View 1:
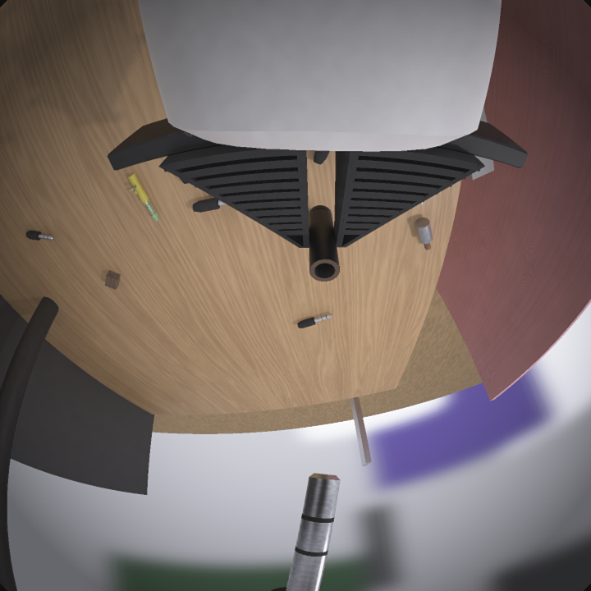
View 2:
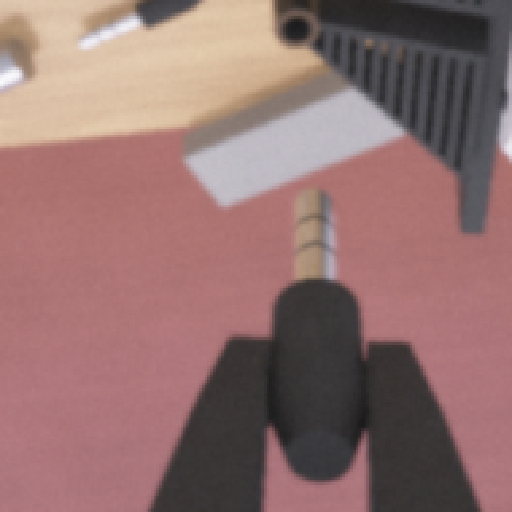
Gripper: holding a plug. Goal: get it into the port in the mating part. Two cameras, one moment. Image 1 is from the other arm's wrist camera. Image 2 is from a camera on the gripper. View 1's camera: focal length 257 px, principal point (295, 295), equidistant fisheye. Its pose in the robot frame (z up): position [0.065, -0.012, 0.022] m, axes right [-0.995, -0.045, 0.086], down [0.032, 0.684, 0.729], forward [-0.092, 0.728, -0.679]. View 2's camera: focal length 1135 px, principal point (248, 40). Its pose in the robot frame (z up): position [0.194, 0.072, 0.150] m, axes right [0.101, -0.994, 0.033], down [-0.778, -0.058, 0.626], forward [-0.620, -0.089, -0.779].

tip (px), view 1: (325, 474)
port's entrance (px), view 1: (324, 270)
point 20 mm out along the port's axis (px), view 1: (328, 322)
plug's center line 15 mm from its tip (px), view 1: (313, 541)
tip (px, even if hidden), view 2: (313, 201)
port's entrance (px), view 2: (296, 29)
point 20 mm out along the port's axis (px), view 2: (301, 82)
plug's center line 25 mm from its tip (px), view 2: (316, 292)
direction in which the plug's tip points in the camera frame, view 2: [0.04, -0.41, 0.91]
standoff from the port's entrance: 57.8 mm
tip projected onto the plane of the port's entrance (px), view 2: (297, 23)
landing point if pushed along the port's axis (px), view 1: (319, 270)
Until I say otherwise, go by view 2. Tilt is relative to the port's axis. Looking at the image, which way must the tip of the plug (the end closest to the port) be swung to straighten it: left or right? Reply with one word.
left
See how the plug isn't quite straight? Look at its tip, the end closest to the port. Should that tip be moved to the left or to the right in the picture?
Left
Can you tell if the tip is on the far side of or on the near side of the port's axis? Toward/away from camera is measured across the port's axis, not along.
near side
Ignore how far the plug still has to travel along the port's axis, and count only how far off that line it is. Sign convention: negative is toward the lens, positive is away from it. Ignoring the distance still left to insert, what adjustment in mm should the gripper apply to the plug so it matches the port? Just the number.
1.5
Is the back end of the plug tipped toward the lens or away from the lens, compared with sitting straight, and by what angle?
Toward the lens, 8°
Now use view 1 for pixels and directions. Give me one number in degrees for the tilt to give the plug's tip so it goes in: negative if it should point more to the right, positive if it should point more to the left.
+8°
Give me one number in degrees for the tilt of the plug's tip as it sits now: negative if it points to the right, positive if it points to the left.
-8°
